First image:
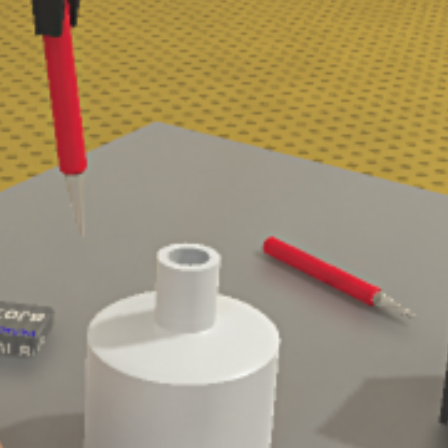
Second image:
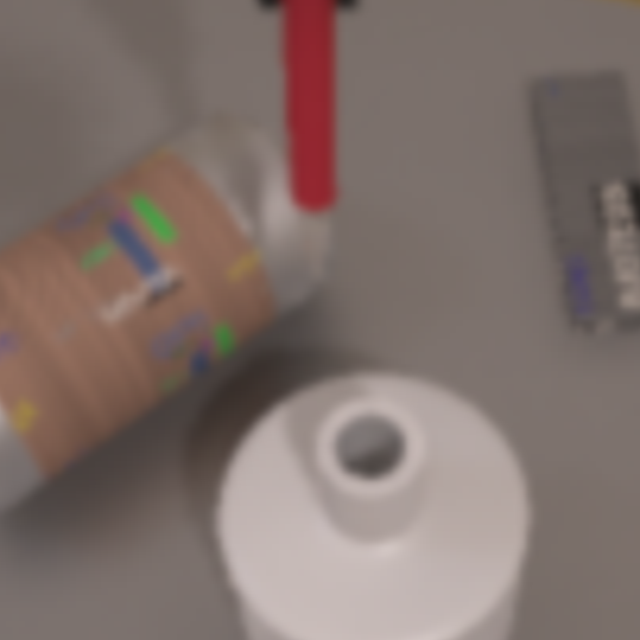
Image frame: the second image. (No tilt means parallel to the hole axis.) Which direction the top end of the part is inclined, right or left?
It is inclined to the right.

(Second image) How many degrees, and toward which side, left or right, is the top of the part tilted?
2.7 degrees, right

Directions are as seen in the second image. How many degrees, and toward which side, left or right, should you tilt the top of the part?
2.7 degrees, left

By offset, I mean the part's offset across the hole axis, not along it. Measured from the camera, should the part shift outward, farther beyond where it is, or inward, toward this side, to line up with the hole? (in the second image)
Inward

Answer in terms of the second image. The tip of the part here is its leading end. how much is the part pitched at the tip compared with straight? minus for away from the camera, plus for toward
+9.0°

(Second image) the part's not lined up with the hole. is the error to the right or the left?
to the left

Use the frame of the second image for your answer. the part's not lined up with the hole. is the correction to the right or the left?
to the right
